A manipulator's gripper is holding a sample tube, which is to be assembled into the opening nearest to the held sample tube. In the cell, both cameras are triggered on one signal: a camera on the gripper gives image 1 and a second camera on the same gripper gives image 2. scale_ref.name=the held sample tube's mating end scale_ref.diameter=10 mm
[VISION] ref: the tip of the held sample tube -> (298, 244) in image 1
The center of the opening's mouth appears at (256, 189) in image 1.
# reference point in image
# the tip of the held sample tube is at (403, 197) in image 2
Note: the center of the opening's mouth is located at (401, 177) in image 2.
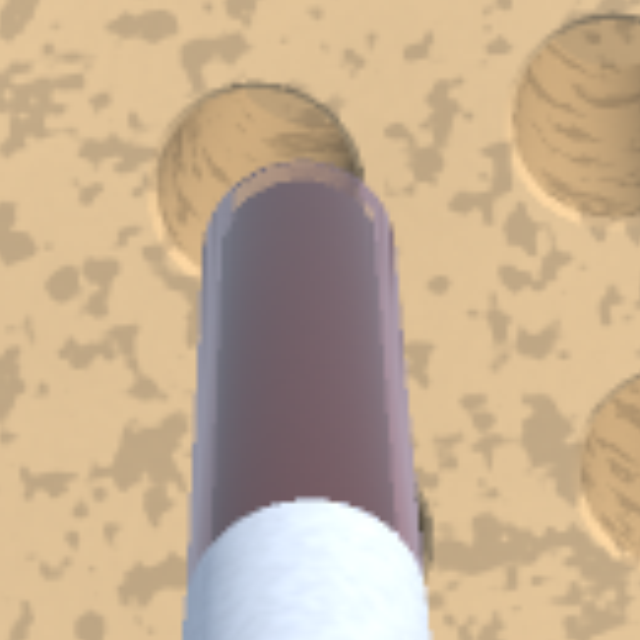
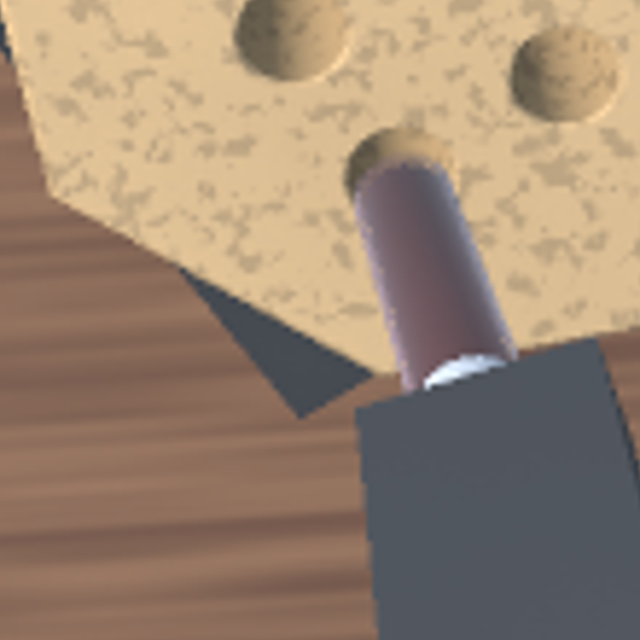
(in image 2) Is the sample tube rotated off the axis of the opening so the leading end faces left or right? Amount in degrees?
Left, 5 deg

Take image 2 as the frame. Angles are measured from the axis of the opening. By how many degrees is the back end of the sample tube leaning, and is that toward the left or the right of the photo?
5°, toward the right.

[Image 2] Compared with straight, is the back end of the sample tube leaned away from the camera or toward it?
Toward the camera

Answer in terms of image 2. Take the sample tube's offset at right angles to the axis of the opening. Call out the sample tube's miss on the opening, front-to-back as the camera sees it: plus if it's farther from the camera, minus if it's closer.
-3.2 mm

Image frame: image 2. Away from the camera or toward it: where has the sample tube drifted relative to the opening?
Toward it
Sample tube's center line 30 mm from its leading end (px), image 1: (303, 508)
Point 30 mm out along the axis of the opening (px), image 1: (188, 364)
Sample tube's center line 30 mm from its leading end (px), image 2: (455, 354)
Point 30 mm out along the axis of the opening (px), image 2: (430, 365)
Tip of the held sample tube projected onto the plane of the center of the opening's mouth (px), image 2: (395, 150)
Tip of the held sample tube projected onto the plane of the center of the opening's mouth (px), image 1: (312, 201)

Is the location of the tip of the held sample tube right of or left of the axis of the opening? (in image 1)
Right

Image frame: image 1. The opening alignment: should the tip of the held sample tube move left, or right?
Left
